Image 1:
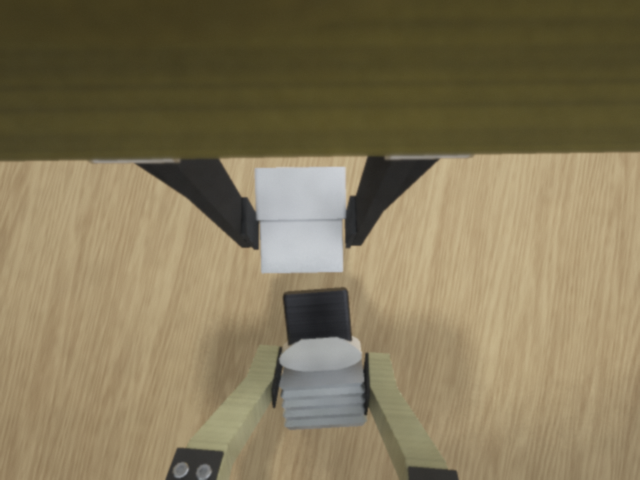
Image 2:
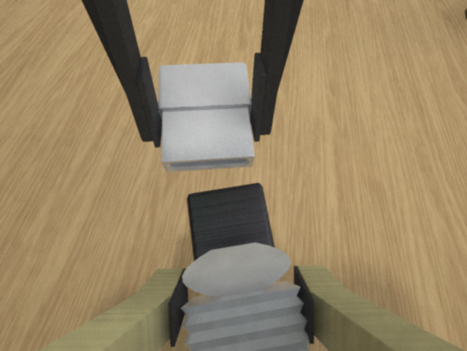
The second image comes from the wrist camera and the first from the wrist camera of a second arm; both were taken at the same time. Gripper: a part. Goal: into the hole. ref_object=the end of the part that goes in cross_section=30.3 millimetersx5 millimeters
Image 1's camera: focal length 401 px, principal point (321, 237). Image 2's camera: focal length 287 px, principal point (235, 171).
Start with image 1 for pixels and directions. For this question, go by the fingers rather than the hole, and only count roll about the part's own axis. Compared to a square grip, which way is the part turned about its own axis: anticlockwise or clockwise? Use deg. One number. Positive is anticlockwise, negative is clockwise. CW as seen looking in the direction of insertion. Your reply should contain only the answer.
-1

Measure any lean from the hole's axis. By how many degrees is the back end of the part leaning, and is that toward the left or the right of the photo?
4°, toward the right.

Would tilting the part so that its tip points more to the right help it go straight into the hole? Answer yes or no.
yes

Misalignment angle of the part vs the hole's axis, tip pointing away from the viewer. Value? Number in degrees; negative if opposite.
-4

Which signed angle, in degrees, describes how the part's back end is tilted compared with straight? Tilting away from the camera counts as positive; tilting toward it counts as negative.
+4°

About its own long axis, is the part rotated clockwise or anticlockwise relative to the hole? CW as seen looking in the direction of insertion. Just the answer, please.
anticlockwise

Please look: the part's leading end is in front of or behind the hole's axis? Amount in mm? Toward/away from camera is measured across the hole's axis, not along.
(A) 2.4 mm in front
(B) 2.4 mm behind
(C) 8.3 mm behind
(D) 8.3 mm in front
B
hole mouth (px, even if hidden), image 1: (302, 270)
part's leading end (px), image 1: (314, 290)
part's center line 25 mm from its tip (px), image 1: (319, 342)
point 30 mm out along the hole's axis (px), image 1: (303, 335)
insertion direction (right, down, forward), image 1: [-0.02, -0.99, -0.10]
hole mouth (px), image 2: (209, 164)
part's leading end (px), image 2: (224, 189)
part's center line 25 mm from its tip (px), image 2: (234, 254)
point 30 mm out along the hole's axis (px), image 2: (213, 241)
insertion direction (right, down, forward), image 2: [-0.09, -0.92, 0.37]
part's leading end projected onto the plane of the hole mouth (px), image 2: (222, 166)
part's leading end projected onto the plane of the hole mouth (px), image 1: (314, 269)
